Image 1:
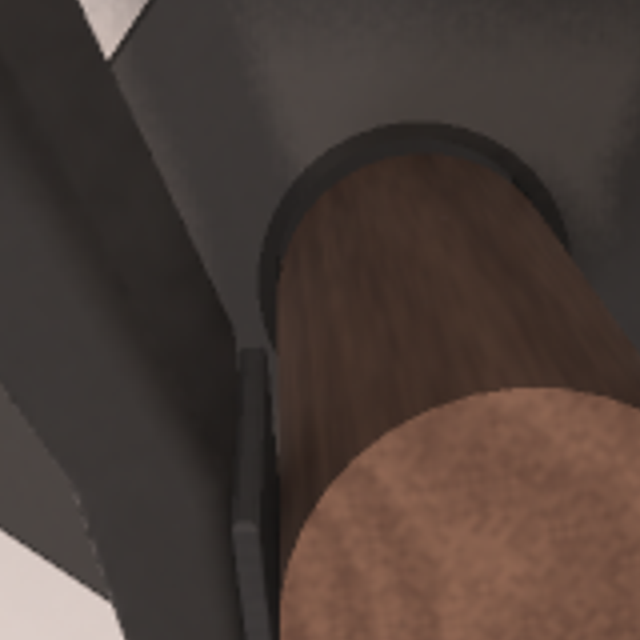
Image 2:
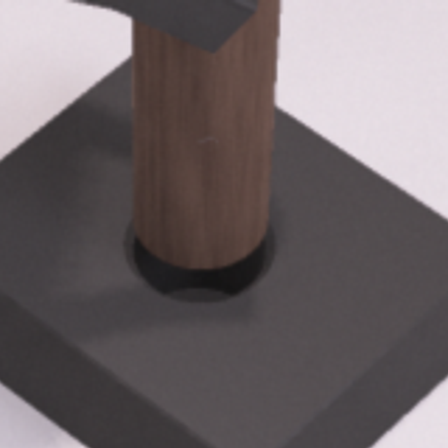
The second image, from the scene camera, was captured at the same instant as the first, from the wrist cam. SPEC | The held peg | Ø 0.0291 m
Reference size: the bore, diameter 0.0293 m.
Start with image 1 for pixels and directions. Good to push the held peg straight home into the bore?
Yes. It's lined up and straight, so slide it straight in.
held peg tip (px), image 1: (420, 298)
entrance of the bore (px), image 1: (415, 282)
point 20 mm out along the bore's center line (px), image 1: (428, 322)
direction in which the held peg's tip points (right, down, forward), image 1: [0.02, -0.35, 0.94]
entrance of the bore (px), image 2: (199, 244)
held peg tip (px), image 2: (200, 216)
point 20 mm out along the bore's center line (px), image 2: (201, 180)
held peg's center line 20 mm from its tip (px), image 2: (202, 151)
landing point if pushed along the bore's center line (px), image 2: (199, 244)
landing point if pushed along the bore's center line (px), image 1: (415, 281)
